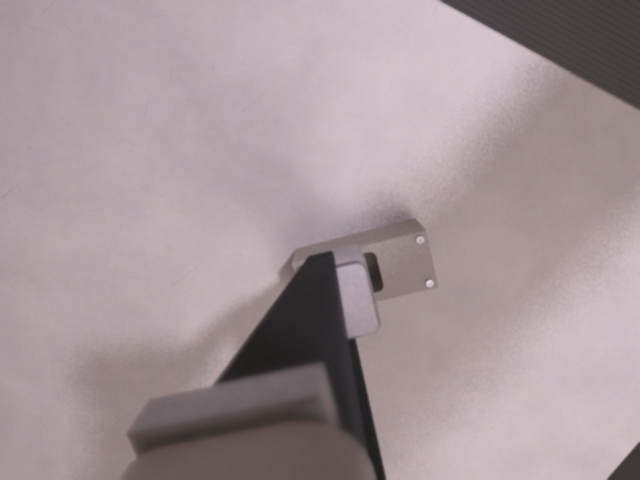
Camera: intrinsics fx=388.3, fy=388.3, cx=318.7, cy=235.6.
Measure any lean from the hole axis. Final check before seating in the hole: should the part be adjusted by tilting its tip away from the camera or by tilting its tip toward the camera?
It should be adjusted by tilting its tip 13° toward the camera.

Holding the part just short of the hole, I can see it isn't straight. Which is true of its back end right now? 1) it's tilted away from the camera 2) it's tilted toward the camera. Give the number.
2

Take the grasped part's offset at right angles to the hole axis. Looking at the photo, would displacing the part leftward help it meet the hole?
No

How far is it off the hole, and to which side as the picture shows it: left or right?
10 mm to the left

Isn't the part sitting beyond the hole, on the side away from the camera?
No

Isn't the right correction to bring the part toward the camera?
No
